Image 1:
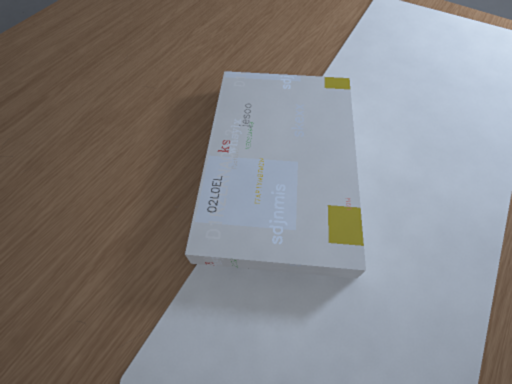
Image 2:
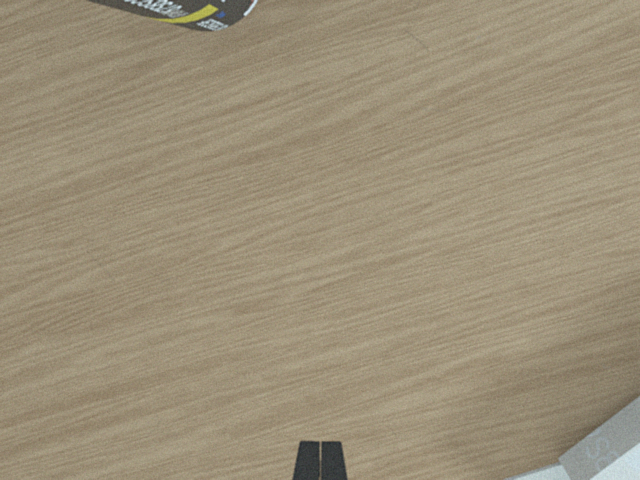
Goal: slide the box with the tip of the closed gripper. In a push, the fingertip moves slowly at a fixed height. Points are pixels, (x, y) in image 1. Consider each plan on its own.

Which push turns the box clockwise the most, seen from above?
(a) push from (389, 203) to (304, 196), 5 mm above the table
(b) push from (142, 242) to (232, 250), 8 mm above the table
(a)

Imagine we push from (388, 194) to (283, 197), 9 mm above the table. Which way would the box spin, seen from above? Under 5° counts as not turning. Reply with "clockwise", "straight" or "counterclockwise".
clockwise

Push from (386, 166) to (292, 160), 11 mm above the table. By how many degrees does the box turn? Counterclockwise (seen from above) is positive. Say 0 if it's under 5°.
0

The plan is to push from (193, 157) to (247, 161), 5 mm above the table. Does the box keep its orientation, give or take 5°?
Yes

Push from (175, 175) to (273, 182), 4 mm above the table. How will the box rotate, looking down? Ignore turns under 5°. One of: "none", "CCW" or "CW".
CCW

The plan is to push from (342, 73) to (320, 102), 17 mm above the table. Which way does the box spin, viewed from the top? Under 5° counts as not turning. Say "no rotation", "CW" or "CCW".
no rotation

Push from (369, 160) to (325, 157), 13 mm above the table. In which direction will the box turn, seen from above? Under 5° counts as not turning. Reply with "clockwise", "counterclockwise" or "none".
none

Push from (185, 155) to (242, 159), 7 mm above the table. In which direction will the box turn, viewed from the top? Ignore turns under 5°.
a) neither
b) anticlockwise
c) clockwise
a

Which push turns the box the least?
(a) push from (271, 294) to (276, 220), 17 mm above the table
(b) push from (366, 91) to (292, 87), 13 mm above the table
(a)

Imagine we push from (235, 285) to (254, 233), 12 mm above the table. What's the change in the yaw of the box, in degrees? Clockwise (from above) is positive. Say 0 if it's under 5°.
0
